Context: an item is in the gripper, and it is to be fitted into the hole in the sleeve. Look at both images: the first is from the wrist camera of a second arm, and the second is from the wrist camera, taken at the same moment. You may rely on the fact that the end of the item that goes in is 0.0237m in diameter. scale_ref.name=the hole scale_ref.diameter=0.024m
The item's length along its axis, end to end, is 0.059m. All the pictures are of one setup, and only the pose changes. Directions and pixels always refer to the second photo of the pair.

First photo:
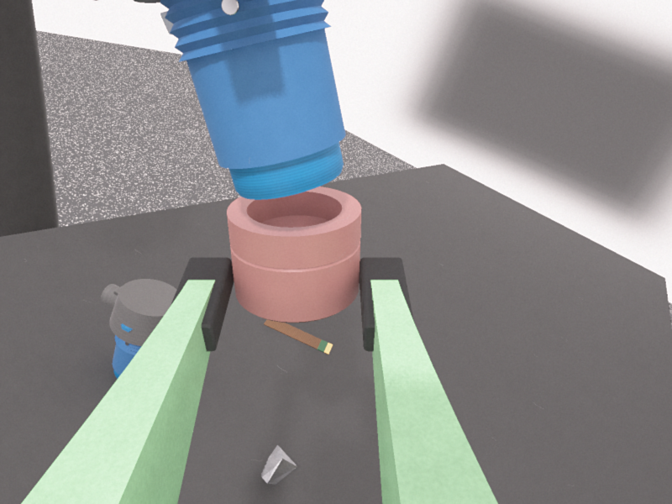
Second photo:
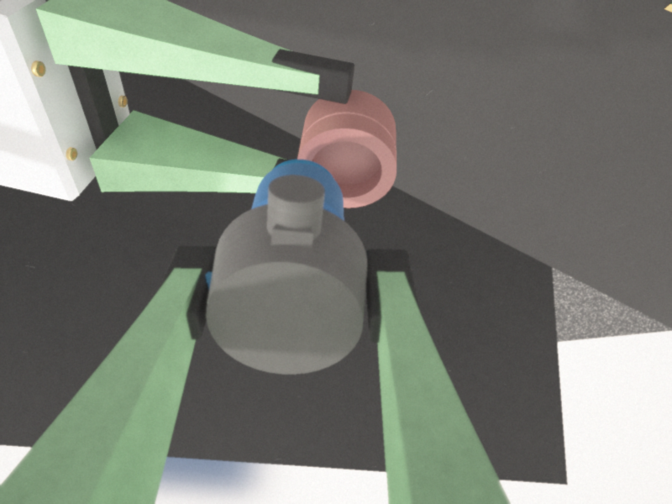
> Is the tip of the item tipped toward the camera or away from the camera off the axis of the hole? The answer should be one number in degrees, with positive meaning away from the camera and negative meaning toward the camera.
12
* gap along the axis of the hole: 12.0 mm

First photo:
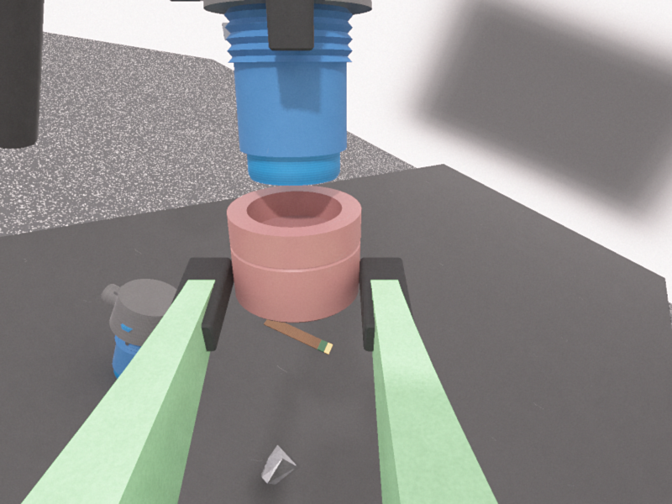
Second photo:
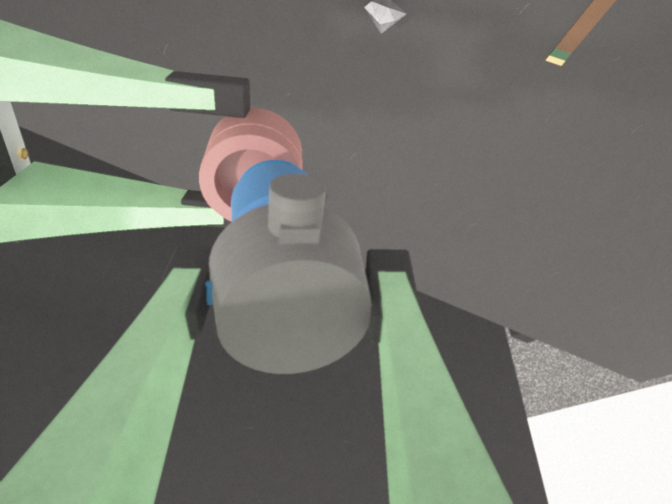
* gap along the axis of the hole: 5.8 mm
